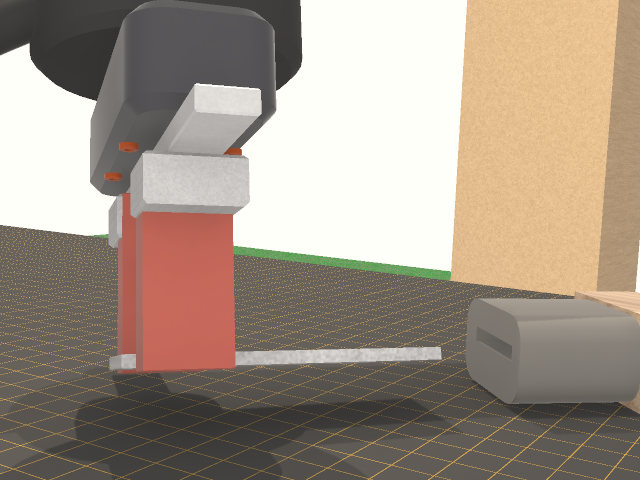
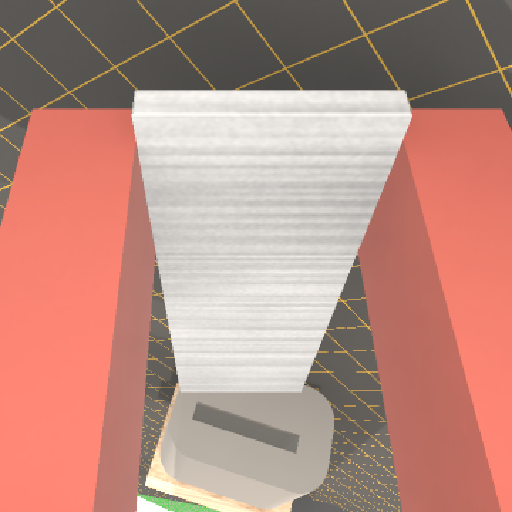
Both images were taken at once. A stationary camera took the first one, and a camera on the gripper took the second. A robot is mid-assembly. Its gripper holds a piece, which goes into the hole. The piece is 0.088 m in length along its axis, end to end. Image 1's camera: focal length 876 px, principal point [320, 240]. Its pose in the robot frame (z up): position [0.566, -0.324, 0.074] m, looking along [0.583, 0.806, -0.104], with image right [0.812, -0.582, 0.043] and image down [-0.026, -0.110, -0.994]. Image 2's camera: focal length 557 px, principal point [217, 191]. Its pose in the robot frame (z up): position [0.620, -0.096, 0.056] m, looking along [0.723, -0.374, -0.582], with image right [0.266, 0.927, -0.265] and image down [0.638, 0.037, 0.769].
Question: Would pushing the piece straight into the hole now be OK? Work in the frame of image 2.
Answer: Not yet. Tilt the piece's tail end 8.2° right, pivoting on its tip. Turn it 15.4° clockwise, as seen from its tail end. Move the piece 6.0 mm right and 3.7 mm down in the image. Then slide it straight in.
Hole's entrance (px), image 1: [493, 343]
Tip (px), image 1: [420, 354]
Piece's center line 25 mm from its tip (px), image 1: [341, 356]
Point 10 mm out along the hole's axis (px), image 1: [462, 343]
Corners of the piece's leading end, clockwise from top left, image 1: [400, 350], [441, 346], [441, 359], [401, 361]
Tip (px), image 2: [240, 384]
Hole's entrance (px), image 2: [246, 427]
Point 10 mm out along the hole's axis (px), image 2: [253, 418]
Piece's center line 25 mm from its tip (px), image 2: [245, 342]
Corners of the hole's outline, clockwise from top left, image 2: [197, 401], [299, 435], [296, 453], [192, 419]
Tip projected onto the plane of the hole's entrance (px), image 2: [223, 411]
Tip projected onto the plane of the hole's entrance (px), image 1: [501, 354]

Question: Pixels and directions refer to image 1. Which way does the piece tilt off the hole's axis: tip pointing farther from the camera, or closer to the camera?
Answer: Farther

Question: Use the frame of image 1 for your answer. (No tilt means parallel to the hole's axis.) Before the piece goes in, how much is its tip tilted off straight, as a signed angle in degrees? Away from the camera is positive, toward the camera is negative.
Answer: +8.3°

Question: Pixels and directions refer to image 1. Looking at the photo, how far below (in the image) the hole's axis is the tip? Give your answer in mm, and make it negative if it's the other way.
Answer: 3.4

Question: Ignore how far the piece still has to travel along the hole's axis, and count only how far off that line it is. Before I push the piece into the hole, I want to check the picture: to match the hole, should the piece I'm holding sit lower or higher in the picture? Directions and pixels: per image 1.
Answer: higher

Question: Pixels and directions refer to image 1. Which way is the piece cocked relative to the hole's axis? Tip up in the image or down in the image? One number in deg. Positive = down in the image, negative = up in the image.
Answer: -1.1

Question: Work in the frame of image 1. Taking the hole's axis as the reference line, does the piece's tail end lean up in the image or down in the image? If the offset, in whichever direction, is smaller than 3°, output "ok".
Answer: ok
